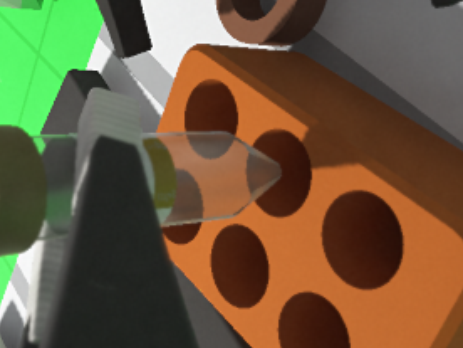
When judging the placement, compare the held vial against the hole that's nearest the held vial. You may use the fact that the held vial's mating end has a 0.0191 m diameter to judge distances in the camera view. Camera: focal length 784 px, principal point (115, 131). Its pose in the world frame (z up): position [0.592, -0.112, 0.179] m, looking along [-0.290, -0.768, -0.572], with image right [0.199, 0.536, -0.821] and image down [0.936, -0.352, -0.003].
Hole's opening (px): (277, 173)
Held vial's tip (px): (273, 171)
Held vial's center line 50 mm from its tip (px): (101, 183)
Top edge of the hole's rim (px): (275, 128)
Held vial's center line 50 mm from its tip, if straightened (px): (93, 178)
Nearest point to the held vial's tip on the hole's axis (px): (262, 173)
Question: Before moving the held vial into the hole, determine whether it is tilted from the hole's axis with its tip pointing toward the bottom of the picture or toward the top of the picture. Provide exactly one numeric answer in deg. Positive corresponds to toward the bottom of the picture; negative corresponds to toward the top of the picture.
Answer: -1
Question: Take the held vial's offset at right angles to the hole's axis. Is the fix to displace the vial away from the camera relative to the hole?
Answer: Yes
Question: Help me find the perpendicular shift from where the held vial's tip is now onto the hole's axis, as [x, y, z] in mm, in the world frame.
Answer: [-0.7, -3.7, 0.0]
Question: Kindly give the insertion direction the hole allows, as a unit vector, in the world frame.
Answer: [0.00, 0.00, -1.00]
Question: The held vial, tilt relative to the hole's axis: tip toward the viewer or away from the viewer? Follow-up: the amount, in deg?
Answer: Away, 3°
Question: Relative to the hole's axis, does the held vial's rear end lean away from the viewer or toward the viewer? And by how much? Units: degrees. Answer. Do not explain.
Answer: Toward, 3°
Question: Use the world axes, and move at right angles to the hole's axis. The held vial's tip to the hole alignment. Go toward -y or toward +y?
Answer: -y
